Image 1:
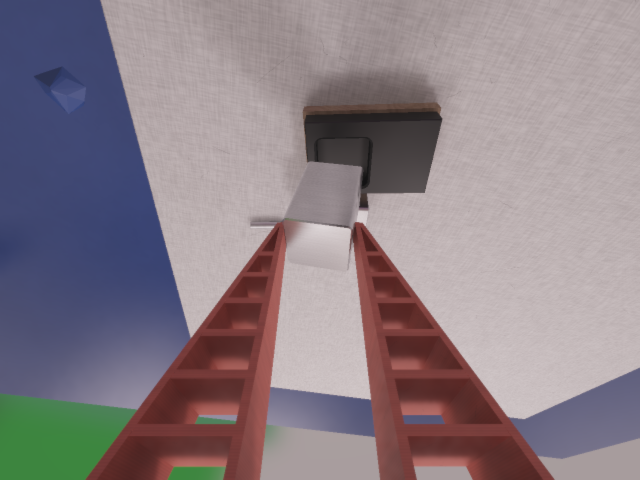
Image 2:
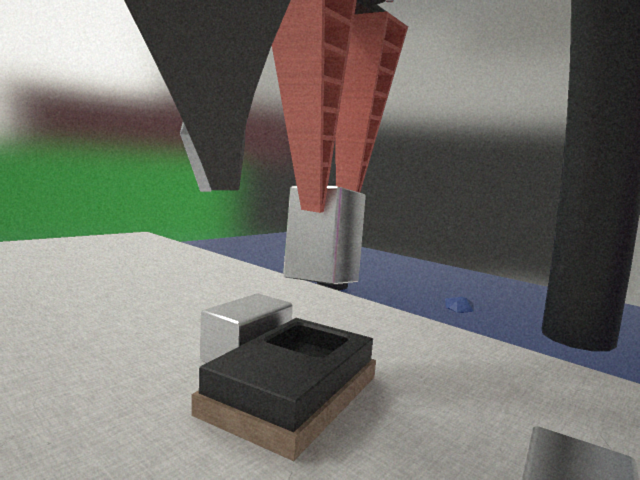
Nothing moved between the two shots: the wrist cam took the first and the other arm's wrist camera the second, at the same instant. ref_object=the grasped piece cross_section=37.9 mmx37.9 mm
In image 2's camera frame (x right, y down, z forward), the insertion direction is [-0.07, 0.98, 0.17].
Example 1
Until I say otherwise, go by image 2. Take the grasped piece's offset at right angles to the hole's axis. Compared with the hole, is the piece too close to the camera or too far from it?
Too far

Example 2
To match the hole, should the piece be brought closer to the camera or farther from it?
Closer

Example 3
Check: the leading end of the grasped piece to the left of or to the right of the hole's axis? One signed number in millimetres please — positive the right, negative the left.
+5.9

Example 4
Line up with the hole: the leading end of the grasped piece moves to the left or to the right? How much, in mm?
5.9 mm left

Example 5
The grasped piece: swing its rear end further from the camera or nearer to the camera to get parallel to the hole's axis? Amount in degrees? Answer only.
9° nearer

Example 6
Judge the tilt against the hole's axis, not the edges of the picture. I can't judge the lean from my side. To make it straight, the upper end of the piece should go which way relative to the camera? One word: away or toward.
toward
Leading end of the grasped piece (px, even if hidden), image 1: [334, 187]
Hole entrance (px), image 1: [342, 164]
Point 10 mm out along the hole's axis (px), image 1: [343, 170]
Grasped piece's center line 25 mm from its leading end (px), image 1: [327, 209]
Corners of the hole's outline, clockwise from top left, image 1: [315, 140], [371, 138], [367, 187], [318, 187]
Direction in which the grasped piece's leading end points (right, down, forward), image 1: [0.20, -0.71, 0.67]
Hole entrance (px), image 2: [308, 338]
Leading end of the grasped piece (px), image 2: [321, 279]
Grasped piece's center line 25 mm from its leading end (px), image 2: [324, 241]
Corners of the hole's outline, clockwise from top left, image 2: [263, 340], [297, 321], [350, 336], [320, 358]
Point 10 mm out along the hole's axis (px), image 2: [309, 323]
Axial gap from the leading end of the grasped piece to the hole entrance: 39.5 mm
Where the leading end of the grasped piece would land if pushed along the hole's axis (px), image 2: [317, 336]
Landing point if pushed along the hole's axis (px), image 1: [335, 161]

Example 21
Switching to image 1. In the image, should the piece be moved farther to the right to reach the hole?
Yes

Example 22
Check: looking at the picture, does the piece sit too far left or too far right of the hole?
Too far left
